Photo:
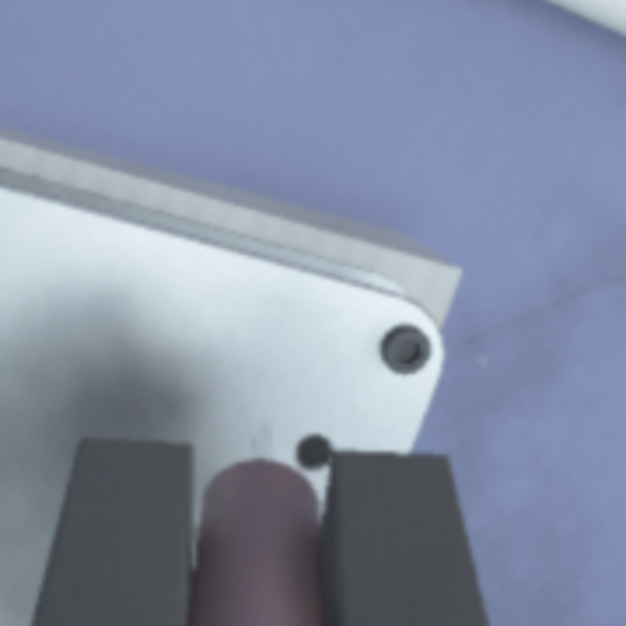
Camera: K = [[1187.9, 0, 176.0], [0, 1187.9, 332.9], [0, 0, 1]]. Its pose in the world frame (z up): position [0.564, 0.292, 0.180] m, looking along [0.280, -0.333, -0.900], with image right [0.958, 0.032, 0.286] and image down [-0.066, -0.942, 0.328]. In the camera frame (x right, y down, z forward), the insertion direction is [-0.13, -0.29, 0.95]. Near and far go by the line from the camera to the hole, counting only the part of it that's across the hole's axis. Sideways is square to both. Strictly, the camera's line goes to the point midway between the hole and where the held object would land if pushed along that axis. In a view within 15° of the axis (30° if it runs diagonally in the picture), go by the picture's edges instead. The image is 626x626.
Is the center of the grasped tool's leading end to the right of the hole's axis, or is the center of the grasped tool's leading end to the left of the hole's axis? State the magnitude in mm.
left, 2.9 mm

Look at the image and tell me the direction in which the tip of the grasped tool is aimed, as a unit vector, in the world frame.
[0.36, 0.12, -0.92]

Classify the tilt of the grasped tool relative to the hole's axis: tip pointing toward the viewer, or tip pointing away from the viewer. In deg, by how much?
toward, 2°

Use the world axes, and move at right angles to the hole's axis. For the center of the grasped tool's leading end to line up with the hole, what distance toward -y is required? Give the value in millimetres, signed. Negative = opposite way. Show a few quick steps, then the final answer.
Move to the right ≈ 2.9 mm, along [0.85, 0.51, 0.12]
Move away from the viewer ≈ 10.3 mm, along [0.50, -0.86, 0.12]
y: 2.9 × 0.51 + 10.3 × -0.86 = -7.4 mm
=> 7.4

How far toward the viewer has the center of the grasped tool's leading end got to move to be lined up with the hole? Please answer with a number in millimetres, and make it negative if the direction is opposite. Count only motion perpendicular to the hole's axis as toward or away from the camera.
-10.3

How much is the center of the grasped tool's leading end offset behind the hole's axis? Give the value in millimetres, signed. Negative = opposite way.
-10.3
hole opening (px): (314, 453)
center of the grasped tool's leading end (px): (264, 420)
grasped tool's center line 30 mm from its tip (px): (256, 606)
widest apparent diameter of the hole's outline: 38 px
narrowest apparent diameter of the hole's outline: 34 px
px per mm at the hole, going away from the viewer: 8.0
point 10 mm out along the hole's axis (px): (336, 490)
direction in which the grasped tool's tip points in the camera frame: [0.09, -0.44, 0.90]
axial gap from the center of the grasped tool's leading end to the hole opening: 8.3 mm
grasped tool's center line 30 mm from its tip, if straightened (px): (338, 556)
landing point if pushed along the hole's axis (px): (249, 393)
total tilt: 15°
